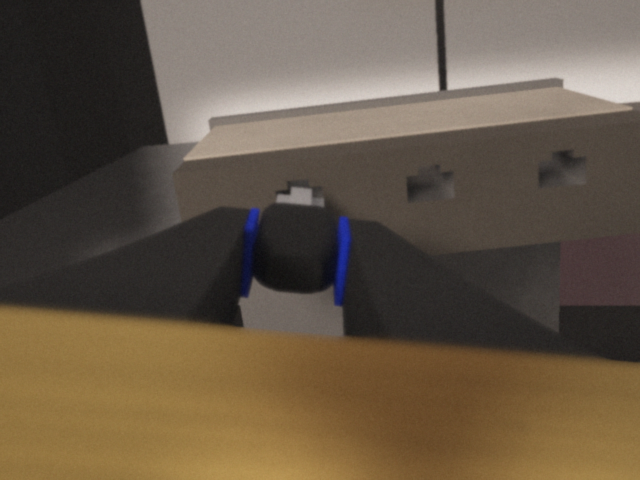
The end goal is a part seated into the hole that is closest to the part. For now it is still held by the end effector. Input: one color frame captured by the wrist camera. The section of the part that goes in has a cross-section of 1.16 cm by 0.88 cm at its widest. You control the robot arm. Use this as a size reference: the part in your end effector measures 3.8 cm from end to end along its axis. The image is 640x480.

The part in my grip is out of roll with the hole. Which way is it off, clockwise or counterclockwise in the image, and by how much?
Clockwise, by 12°.
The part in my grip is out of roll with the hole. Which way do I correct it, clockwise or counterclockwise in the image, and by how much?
Counterclockwise, by 12°.
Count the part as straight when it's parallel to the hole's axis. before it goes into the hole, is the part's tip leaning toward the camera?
yes
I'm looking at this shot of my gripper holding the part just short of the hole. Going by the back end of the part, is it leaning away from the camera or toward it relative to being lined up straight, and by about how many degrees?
Away from the camera, 3°
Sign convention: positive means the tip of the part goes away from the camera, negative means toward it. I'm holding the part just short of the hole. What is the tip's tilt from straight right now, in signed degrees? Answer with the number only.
-3
